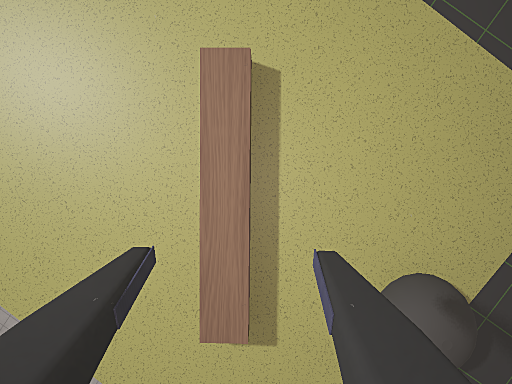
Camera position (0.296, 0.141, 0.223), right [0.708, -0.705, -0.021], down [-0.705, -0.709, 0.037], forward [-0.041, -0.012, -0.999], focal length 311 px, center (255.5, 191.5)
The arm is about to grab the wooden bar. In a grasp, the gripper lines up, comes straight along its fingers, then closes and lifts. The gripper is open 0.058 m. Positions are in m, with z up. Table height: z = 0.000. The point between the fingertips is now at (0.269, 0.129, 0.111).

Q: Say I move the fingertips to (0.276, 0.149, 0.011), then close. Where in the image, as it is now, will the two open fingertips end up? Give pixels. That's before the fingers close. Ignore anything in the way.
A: (190, 191) and (275, 192)

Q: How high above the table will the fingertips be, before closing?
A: 0.011 m

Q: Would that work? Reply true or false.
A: true

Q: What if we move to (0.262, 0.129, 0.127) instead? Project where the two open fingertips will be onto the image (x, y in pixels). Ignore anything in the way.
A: (121, 282) and (304, 286)

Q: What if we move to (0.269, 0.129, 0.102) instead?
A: (162, 248) and (309, 252)
